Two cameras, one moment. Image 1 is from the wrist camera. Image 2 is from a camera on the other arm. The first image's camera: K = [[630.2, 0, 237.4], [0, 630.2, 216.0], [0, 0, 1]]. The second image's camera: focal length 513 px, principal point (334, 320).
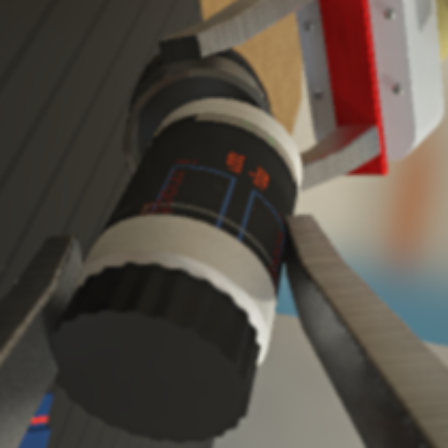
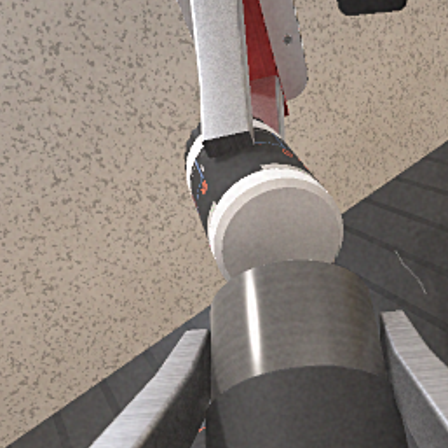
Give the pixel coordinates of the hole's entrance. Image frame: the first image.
(202, 147)
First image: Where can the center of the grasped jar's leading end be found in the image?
(227, 162)
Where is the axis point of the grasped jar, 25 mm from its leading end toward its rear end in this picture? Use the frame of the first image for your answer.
(206, 219)
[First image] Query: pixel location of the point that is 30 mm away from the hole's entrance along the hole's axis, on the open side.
(203, 179)
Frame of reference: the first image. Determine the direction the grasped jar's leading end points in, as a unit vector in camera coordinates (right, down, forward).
[0.19, -0.62, 0.76]
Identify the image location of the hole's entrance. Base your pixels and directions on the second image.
(292, 309)
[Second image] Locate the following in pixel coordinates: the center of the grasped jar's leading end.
(282, 245)
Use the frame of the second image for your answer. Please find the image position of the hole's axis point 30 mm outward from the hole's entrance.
(283, 232)
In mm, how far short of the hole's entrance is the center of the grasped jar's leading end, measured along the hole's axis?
19.0 mm
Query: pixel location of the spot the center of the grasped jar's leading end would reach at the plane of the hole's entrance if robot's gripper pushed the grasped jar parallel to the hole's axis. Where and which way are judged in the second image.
(288, 296)
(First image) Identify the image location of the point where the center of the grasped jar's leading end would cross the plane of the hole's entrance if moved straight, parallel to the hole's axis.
(224, 143)
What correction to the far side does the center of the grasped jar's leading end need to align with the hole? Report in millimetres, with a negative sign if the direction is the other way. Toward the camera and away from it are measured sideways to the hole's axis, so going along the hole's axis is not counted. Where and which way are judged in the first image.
0.3
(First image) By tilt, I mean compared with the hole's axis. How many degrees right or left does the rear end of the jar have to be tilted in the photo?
16° right.
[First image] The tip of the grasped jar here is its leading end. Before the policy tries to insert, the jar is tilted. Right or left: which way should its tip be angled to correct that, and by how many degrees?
Left, 16 degrees
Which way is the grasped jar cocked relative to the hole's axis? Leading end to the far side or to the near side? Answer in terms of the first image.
Near side
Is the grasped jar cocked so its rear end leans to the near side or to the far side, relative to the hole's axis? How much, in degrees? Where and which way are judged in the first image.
Far side, 16°
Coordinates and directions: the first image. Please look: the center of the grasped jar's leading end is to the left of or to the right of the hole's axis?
Right
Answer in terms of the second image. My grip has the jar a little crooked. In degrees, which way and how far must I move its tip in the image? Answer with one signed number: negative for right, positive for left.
13°
